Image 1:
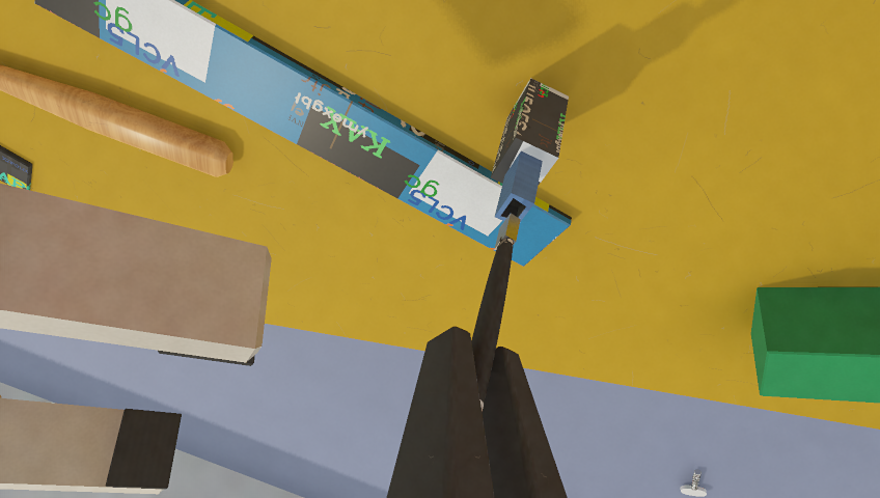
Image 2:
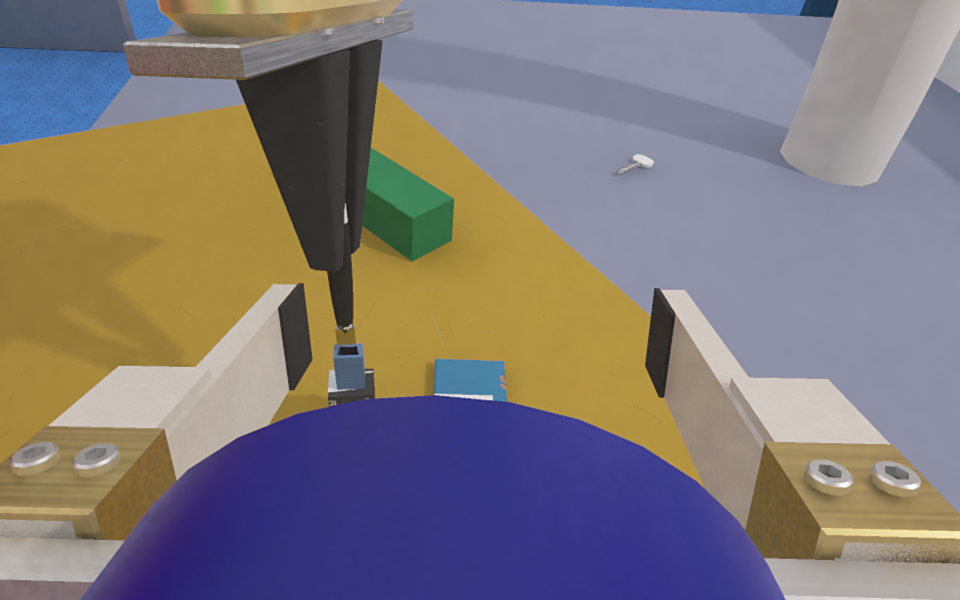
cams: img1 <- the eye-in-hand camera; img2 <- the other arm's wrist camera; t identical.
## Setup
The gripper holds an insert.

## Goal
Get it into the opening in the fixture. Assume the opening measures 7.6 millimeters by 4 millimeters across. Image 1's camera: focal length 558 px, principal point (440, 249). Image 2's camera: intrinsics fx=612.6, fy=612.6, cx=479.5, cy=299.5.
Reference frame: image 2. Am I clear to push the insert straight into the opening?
Yes. It's lined up and straight, so push it straight in.
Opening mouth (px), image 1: (513, 210)
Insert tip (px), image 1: (510, 222)
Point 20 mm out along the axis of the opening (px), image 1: (501, 267)
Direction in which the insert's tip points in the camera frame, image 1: [0.24, -0.73, 0.64]
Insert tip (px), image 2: (346, 341)
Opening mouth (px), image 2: (348, 350)
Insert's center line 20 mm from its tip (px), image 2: (342, 299)
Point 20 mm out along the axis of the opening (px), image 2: (344, 310)
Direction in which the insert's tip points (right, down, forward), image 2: [-0.08, 0.74, 0.67]
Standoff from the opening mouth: 5 mm
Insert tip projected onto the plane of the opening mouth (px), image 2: (347, 351)
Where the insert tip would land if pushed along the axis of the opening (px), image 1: (513, 209)

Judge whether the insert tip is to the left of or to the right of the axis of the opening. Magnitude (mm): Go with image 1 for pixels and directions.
0 mm

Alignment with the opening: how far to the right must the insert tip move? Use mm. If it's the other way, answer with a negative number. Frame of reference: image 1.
0
